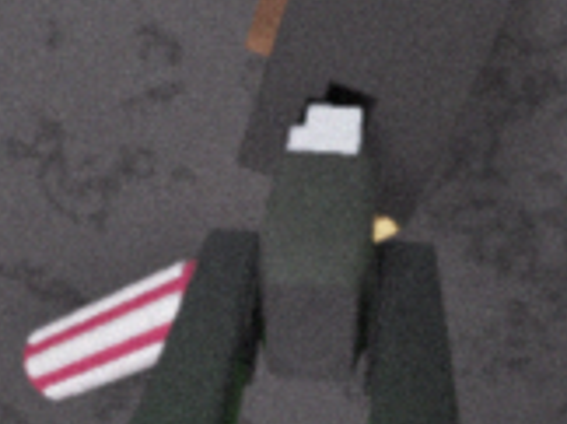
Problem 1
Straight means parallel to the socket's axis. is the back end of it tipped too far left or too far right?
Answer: right

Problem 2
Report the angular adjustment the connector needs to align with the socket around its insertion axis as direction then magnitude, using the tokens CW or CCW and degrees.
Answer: CW 16

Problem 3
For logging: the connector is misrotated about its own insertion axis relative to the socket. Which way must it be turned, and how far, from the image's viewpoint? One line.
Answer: clockwise 16 degrees

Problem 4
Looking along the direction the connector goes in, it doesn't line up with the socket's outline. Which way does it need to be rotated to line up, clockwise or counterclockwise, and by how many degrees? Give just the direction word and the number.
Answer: clockwise 16

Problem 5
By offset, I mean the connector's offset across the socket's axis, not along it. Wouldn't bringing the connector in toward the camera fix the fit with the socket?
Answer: Yes
